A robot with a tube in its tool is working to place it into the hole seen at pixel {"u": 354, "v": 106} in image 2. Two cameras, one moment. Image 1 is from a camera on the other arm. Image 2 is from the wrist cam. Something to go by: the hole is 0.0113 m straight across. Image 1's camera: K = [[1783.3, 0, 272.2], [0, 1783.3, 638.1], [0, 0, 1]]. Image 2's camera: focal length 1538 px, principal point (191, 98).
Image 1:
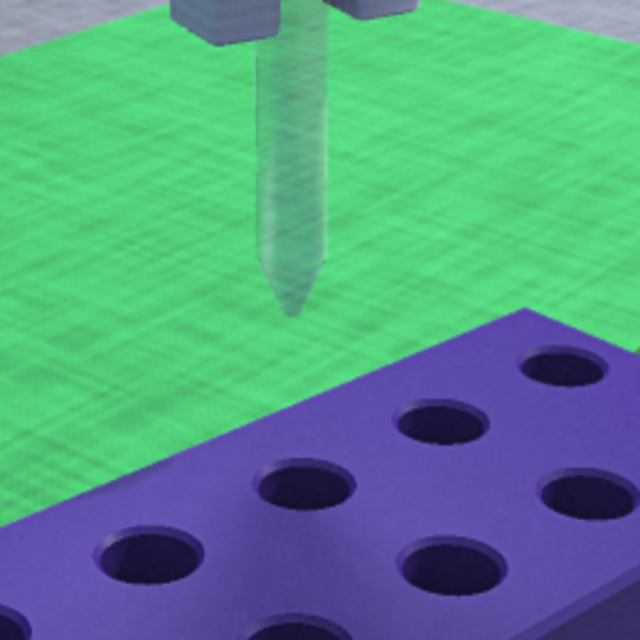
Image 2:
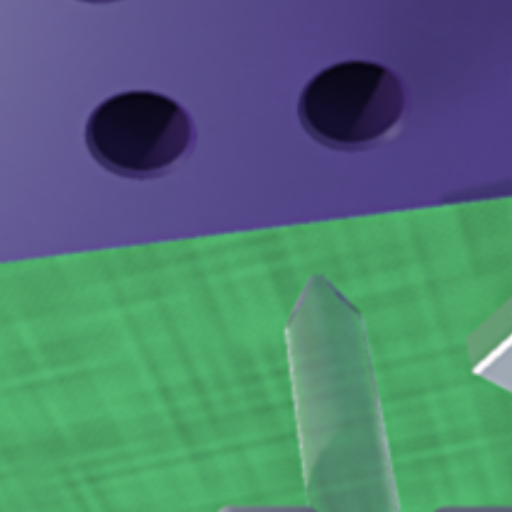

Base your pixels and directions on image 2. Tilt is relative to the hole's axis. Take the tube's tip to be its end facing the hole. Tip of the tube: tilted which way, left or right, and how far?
2° to the left

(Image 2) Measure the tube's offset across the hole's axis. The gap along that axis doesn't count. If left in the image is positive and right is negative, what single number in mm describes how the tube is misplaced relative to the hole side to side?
+6.4 mm

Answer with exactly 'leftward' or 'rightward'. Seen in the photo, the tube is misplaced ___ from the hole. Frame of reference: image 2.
leftward

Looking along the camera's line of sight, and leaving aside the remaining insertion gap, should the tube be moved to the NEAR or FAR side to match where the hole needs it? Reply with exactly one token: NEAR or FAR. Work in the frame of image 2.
NEAR

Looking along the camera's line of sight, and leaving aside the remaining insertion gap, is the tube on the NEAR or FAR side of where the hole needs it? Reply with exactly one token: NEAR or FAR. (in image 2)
FAR

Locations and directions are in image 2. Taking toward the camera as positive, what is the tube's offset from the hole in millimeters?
-9.9 mm
